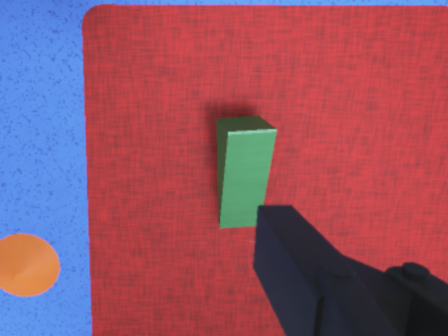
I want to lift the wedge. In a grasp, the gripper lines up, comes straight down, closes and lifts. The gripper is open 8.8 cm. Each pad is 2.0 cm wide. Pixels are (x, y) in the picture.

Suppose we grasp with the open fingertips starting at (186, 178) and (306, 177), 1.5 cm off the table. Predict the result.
It's held firmly, and lifts cleanly.
